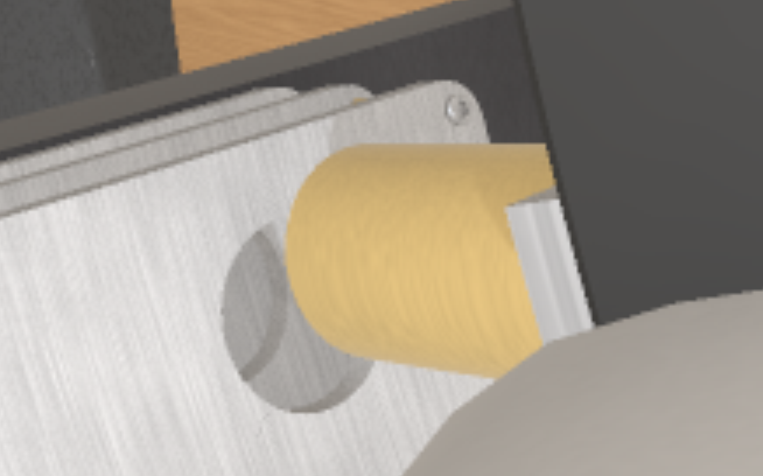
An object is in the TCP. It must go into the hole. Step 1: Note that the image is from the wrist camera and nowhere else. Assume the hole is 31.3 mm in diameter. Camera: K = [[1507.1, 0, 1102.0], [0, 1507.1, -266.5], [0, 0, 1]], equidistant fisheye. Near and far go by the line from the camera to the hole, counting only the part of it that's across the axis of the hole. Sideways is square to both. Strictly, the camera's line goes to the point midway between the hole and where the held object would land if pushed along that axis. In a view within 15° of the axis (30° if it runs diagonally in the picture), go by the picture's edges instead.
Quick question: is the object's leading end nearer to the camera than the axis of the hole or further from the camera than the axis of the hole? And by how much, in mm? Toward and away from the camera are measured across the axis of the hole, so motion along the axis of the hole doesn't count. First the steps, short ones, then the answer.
Tip at (365, 250), hole at (305, 314)
Gap along the axis ≈ 22.4 mm
Pushed straight in, it lands at (282, 242)
Its miss has a component of 27.3 px nearer to the camera
Scale that way ≈ 5.28 px/mm
Offset = 27.3 / 5.28 = 5.2 mm
Answer: 5.2 mm nearer

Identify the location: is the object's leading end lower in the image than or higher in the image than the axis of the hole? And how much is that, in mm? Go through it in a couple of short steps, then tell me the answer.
Tip at (365, 250), hole at (305, 314)
Gap along the axis ≈ 22.4 mm
Pushed straight in, it lands at (282, 242)
Its miss has a component of 68.7 px toward the top of the picture
Scale that way ≈ 6.41 px/mm
Offset = 68.7 / 6.41 = 10.7 mm
Answer: 10.7 mm higher

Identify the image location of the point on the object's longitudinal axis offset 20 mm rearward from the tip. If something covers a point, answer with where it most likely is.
(451, 257)

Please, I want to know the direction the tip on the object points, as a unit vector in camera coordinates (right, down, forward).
[-0.89, 0.18, 0.41]

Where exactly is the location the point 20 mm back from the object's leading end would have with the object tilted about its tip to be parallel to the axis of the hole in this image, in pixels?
(451, 257)
